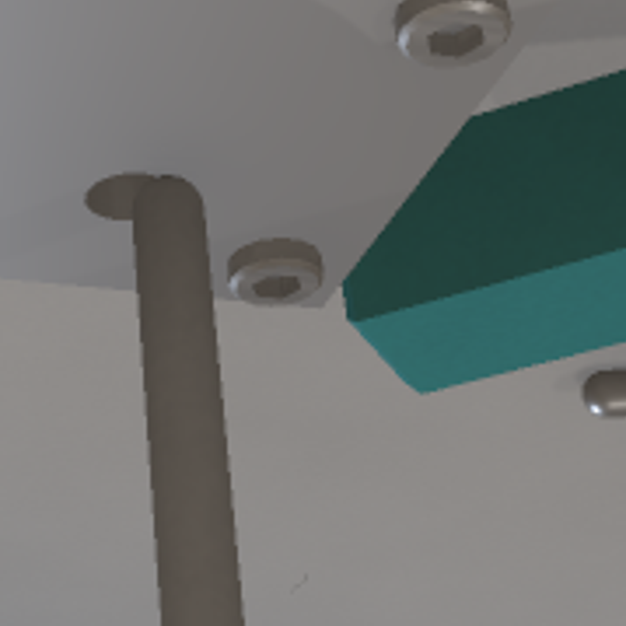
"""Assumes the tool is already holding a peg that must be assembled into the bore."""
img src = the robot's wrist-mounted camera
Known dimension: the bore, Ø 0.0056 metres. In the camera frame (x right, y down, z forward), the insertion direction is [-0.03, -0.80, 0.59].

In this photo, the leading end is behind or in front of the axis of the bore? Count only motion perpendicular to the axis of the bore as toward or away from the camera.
in front

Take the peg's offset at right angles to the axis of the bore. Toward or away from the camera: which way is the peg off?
Toward the camera
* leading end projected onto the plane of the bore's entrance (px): (165, 178)
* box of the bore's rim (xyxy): [85, 173, 174, 220]
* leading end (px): (165, 180)
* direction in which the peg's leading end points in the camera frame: [-0.02, -0.81, 0.59]
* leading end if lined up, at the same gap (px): (129, 199)
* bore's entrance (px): (129, 197)
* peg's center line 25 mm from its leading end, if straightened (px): (204, 573)

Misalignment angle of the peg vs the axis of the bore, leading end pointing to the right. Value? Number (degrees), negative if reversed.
+1
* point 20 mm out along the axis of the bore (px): (156, 500)
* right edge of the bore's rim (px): (174, 193)
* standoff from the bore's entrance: 0 mm

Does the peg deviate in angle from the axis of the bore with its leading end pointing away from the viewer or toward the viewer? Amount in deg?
0°
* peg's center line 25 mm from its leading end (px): (198, 574)
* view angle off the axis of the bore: 59°
